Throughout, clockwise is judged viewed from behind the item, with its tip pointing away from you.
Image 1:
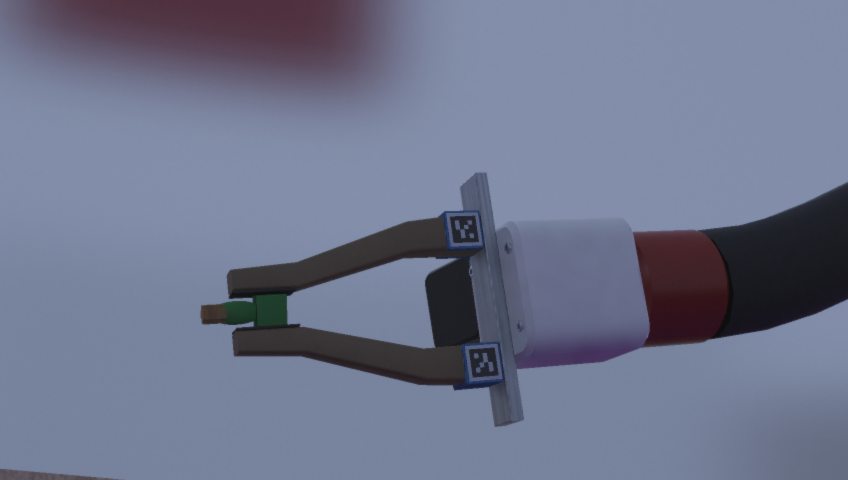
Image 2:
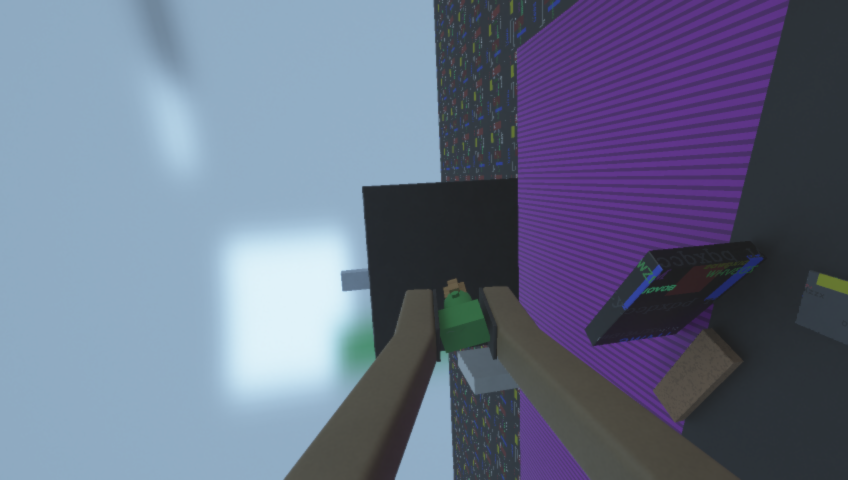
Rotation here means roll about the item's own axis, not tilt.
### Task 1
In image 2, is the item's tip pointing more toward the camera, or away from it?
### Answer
Away

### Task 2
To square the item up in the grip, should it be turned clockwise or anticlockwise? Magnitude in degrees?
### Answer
Clockwise, 15 degrees

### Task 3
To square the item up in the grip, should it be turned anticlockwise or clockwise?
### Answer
Clockwise
